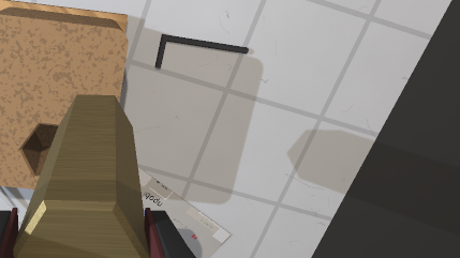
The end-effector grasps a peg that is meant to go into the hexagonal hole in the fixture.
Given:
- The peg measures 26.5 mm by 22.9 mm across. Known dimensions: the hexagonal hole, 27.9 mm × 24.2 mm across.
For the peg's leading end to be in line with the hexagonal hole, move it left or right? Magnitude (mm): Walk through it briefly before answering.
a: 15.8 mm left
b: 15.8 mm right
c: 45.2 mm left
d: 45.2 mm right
Leading end at (95, 125), hexagonal hole at (53, 153)
Gap along the axis ≈ 28.3 mm
Pushed straight in, it lands at (93, 104)
Its miss has a component of 37.2 px right
Scale that way ≈ 2.36 px/mm
Offset = 37.2 / 2.36 = 15.8 mm
Final answer: a
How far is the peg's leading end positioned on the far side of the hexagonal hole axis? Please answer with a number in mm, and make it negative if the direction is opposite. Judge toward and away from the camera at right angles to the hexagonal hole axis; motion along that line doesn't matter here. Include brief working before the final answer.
Leading end at (95, 125), hexagonal hole at (53, 153)
Gap along the axis ≈ 28.3 mm
Pushed straight in, it lands at (93, 104)
Its miss has a component of 50.6 px to the near side
Scale that way ≈ 2.24 px/mm
Offset = 50.6 / 2.24 = 22.6 mm
Final answer: -22.6
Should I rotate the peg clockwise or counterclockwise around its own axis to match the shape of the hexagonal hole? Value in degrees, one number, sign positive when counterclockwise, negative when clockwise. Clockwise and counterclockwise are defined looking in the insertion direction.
-7
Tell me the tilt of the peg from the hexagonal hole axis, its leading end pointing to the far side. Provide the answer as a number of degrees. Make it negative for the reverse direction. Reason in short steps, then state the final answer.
Leading end at (95, 125)
50 mm back along its center line: (88, 181)
If it were straight, that would be at (100, 183)
The difference has a component of 0.7 px to the near side
At about 3.52 px/mm, that's 0.7 / 3.52 = 0.2 mm
Its tail end leans asin(0.2 / 50) = 0° that way
Final answer: 0
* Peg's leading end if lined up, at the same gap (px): (49, 179)
